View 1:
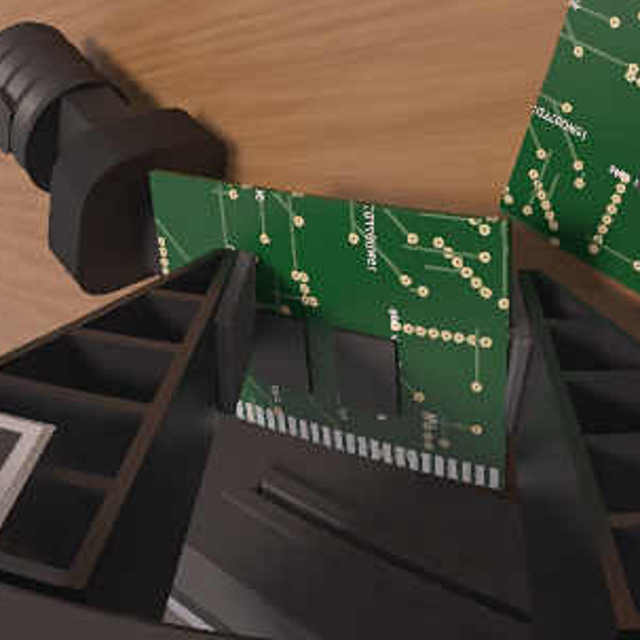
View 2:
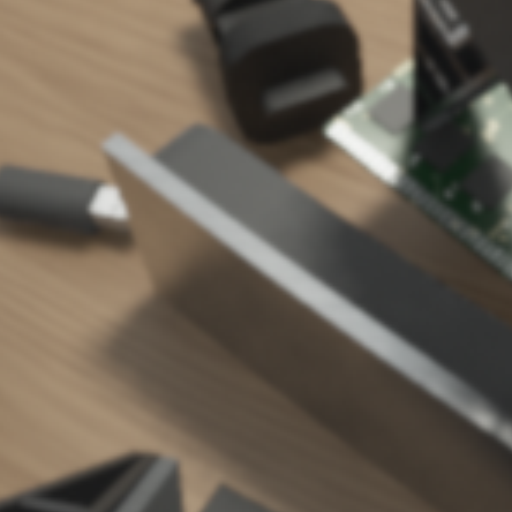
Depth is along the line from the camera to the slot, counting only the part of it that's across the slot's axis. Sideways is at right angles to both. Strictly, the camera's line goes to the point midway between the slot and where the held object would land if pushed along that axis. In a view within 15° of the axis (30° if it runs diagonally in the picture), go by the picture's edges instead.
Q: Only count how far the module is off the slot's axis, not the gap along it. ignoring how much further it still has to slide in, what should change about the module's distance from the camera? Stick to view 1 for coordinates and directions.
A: make it closer
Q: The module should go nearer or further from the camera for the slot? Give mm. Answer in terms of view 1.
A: Nearer, 4.9 mm.
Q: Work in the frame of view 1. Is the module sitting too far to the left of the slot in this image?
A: Yes
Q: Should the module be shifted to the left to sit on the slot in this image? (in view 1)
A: No
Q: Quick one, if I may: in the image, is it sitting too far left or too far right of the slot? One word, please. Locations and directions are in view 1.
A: left
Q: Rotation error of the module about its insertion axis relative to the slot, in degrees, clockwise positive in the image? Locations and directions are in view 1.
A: -11
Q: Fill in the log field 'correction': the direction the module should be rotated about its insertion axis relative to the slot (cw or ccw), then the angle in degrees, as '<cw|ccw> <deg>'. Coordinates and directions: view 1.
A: cw 11
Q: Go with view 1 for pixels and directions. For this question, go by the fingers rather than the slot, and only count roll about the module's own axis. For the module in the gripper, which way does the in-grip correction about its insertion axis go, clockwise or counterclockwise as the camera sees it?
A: counterclockwise
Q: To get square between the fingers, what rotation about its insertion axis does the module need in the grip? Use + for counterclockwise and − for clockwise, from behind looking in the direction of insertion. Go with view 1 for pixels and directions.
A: 26°
